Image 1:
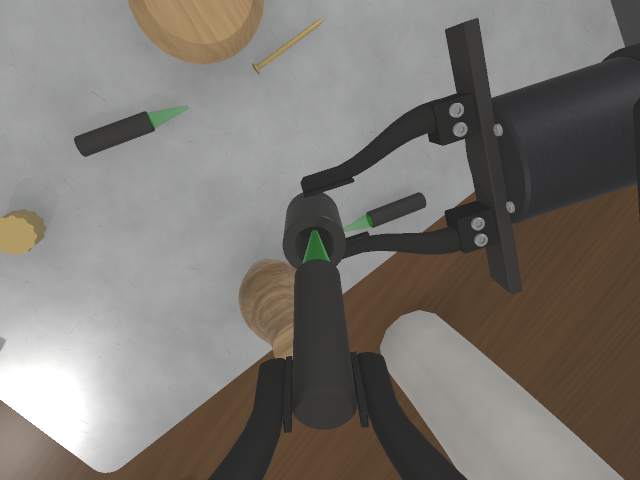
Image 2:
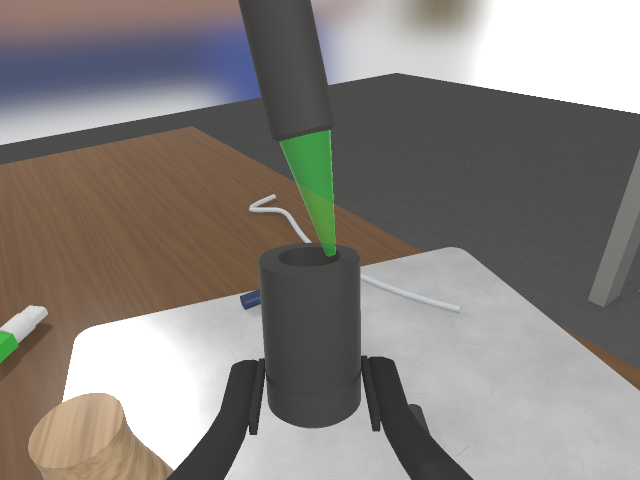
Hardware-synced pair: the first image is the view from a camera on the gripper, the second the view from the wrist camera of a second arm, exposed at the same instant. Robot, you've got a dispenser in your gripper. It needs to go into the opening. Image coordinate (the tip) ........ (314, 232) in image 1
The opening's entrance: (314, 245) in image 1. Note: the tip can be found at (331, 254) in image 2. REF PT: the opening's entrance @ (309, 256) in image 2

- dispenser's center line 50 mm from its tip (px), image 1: (319, 321)
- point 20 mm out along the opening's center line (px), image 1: (316, 266)
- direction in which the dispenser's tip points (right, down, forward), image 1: [-0.03, -0.52, 0.85]
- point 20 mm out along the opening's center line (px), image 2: (306, 173)
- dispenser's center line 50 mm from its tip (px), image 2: (281, 34)
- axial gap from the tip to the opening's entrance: 1 mm
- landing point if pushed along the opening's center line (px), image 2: (331, 257)
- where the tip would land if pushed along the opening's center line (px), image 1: (314, 232)
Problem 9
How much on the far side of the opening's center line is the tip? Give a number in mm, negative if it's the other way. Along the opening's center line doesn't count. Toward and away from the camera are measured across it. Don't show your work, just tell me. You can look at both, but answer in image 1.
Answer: -5
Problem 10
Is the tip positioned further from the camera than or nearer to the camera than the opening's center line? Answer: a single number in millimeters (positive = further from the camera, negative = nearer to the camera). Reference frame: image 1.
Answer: -5
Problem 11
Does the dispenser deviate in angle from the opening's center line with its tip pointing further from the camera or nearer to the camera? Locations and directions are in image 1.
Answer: nearer
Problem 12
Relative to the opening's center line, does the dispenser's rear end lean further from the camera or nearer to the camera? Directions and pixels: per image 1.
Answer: further
